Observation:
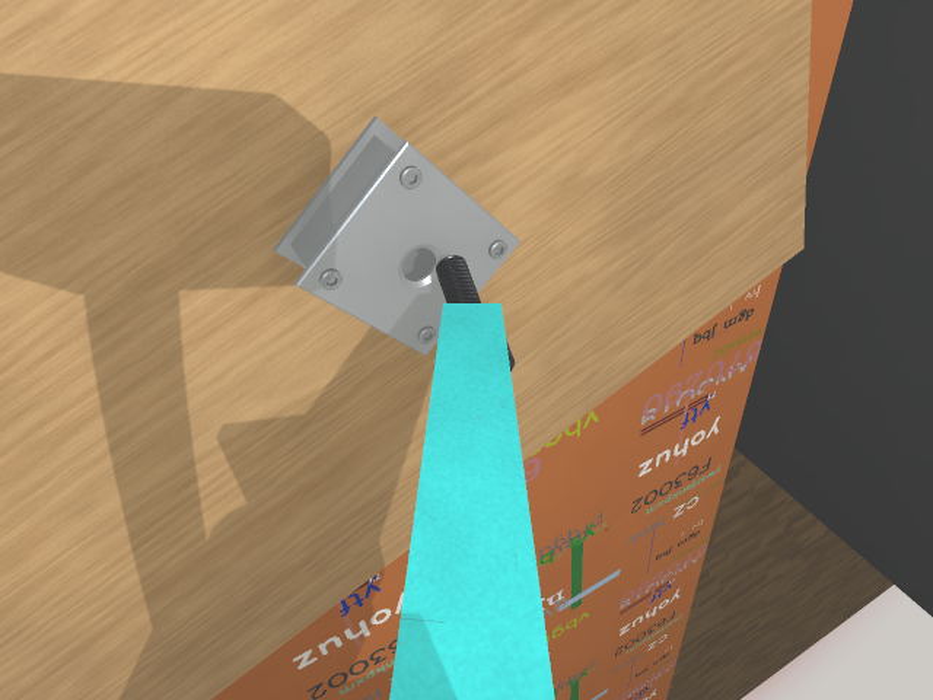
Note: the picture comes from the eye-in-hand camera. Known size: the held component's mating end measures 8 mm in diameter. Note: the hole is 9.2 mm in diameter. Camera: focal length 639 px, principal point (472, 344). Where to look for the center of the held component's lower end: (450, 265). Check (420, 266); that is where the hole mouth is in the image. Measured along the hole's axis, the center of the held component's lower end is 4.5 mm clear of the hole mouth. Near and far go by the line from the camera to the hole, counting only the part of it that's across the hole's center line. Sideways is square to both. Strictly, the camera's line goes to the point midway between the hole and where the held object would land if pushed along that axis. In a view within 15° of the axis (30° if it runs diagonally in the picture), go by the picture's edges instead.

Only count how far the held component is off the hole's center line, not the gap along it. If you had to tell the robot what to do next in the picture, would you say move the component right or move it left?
I'd say move it left.
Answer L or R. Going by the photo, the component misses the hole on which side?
R
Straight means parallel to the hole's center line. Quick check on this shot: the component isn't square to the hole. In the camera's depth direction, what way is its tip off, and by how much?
Toward the camera, 7°
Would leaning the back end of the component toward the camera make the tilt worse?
No
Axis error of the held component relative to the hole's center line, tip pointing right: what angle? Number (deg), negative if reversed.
19
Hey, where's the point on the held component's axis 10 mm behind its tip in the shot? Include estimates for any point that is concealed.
(461, 296)
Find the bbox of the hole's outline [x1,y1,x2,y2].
[403, 249, 437, 282]
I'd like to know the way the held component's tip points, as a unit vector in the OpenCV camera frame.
[-0.28, -0.79, 0.55]
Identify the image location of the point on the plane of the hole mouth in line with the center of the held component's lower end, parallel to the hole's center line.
(442, 257)
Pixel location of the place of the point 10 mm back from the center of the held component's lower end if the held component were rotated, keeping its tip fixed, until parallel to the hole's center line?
(470, 285)
